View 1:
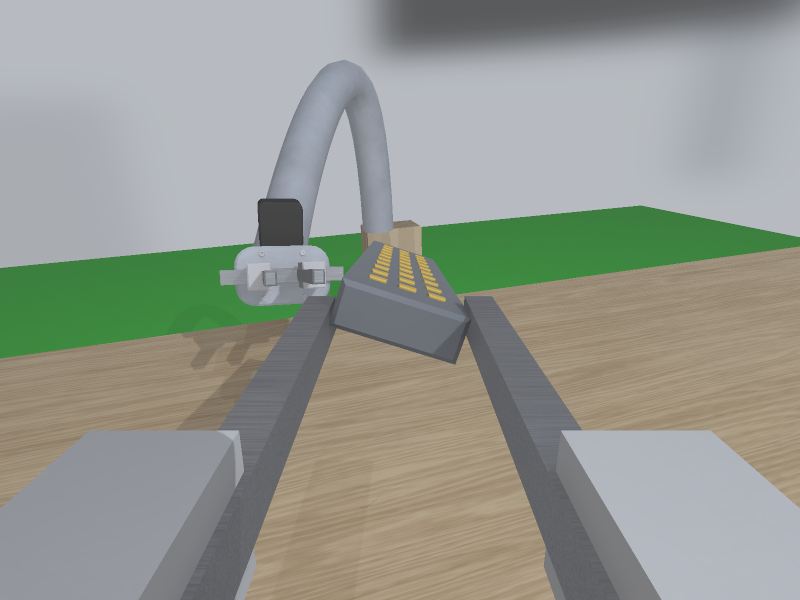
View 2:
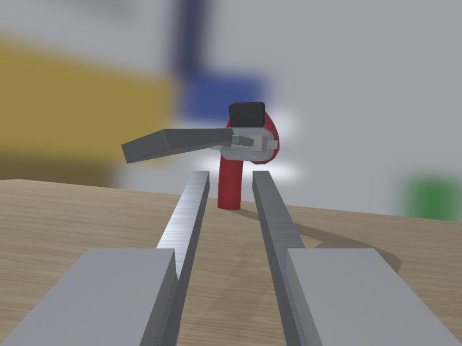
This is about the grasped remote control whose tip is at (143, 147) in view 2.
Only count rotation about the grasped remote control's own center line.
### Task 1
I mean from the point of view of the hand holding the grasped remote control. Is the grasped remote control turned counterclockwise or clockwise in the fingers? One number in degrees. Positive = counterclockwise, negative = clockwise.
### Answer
-18

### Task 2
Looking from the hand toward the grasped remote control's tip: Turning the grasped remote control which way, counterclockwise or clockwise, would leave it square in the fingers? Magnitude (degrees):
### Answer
Counterclockwise, 18 degrees

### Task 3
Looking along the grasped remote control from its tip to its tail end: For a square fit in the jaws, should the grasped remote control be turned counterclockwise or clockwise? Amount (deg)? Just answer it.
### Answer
Clockwise, 18 degrees
